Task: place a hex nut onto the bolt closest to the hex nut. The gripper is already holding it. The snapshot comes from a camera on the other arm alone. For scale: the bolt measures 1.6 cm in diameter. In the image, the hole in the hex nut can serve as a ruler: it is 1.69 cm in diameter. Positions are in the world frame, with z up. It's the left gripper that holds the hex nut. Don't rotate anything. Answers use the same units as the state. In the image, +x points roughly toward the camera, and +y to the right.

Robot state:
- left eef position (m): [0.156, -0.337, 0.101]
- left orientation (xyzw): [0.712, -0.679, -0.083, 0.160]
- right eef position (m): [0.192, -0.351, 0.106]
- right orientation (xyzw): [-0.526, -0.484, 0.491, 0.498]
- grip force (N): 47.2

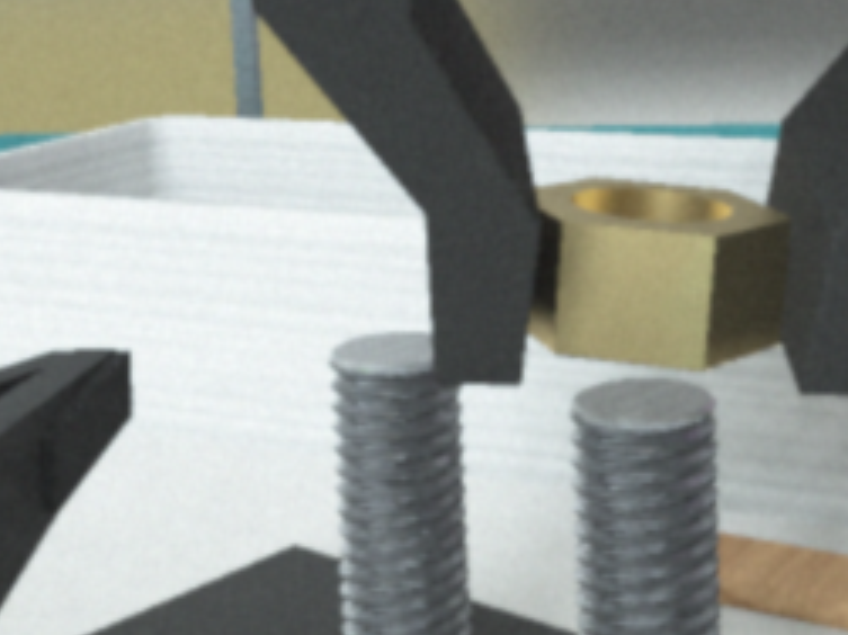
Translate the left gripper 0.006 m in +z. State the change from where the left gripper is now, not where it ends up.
[0.000, 0.000, 0.006]

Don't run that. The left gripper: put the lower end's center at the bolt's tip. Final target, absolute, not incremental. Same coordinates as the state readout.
[0.156, -0.337, 0.094]

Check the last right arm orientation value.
[-0.526, -0.484, 0.491, 0.498]
